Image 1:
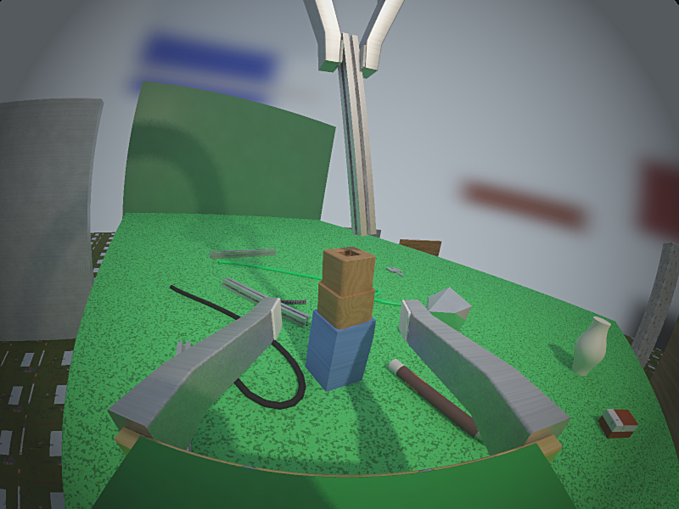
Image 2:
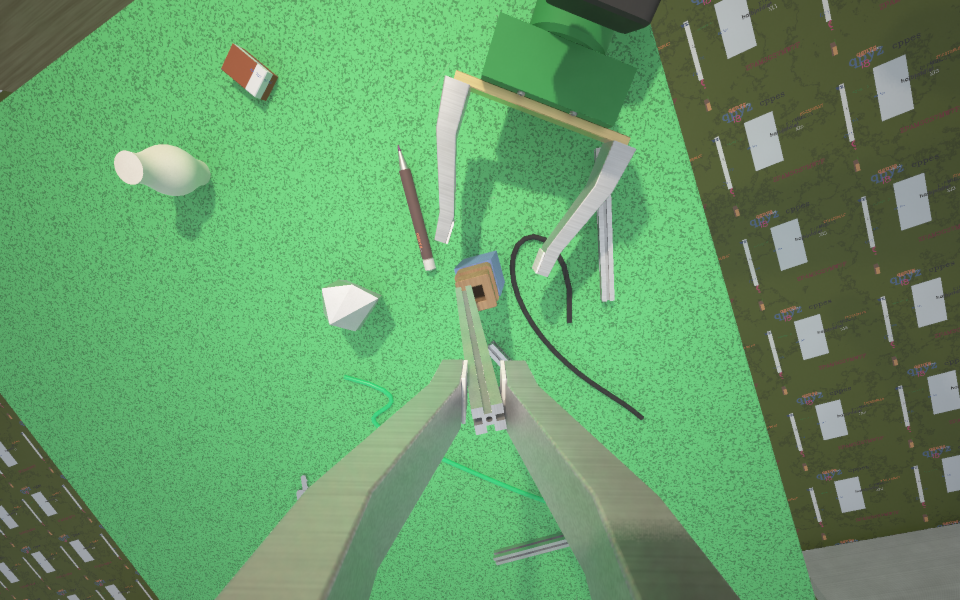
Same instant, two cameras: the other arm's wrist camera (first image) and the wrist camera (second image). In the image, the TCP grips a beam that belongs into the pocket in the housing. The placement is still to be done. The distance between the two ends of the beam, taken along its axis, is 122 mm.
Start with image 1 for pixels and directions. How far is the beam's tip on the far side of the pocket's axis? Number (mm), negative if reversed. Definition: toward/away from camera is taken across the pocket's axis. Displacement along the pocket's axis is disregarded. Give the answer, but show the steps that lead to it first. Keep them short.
Image 1: tip at (364, 234), pocket at (349, 252)
Image 2: tip at (464, 294), pocket at (476, 294)
Let g be the gap along the axis, d the offset away from image 1's camera, and s the offset to the right in image 1
s ≈ 7.6 mm
In image 1 it looks 11.2 mm out along the axis: 0.96 g + 0.28 d - 0.01 s = 11.2
In image 2 it looks 0.5 mm out along the axis: 0.23 g + 0.94 d - 0.27 s = 0.5
Solving: g = 11.8 mm, d = -0.2 mm
=> -0.2
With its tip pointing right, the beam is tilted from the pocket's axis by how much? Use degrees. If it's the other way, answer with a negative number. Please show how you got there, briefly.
Tip at (364, 234)
50 mm back along its center line: (357, 145)
If it were straight, that would be at (371, 145)
The difference has a component of 13.6 px left
At about 1.83 px/mm, that's 13.6 / 1.83 = 7.4 mm
Its rear end leans asin(7.4 / 50) = 9° that way, so its tip points right
=> 9
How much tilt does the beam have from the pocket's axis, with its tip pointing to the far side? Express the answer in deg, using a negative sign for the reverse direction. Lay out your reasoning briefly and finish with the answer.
If it were straight, the beam would be seen about 78° from end-on
It's seen about 81° from end-on
Its rear end leans 81 - 78 = 3° to the far side, so its tip points to the near side
=> -3
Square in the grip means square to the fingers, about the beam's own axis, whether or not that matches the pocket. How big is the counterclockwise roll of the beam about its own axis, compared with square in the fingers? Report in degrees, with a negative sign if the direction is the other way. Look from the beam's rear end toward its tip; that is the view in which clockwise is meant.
10
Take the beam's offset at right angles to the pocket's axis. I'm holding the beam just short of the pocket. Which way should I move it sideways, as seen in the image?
Left.
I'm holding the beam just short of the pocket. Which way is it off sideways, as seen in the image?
Right.
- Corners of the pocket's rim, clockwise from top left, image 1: (336, 251), (351, 249), (362, 254), (346, 256)
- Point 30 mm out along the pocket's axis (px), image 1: (353, 200)
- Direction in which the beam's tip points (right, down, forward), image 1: [0.08, 0.97, 0.24]
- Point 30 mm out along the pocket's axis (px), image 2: (474, 306)
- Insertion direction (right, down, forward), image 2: [0.02, -0.24, 0.97]
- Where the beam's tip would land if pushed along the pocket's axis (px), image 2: (465, 290)
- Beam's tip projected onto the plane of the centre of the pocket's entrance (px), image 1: (362, 254)
